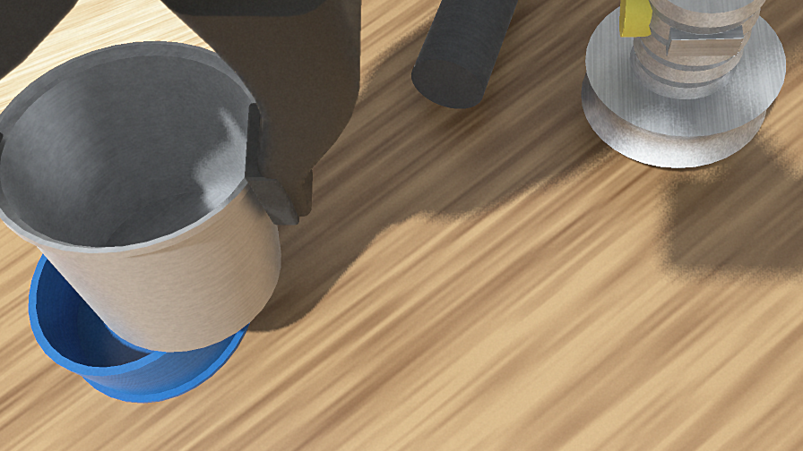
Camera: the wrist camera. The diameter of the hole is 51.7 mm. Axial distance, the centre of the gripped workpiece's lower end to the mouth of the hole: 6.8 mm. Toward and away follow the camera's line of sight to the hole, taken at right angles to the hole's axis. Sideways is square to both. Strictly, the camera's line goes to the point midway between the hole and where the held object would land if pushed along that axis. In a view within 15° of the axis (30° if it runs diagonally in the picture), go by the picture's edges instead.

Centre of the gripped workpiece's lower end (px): x=187, y=265
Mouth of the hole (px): x=123, y=274
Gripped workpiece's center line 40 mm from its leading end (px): x=143, y=166
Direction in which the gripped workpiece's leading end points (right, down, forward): [0.00, 0.57, 0.82]
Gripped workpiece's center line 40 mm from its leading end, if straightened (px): x=104, y=188
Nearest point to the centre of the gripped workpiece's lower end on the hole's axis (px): x=110, y=264
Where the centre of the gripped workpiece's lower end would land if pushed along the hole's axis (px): x=198, y=275
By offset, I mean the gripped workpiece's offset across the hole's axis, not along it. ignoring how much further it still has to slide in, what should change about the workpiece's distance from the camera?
make it farther
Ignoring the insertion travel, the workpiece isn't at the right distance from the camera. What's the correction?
Move it farther from the camera.
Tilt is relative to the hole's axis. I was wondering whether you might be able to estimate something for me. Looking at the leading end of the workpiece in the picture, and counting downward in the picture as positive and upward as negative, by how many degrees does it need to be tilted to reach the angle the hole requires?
-12°
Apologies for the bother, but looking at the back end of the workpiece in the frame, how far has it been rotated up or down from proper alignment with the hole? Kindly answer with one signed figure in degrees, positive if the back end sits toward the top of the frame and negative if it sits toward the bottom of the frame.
+12°
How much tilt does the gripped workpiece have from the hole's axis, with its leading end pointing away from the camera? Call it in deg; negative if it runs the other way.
3
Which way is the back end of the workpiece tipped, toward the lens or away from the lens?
Toward the lens
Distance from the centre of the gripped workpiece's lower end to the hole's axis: 22.3 mm
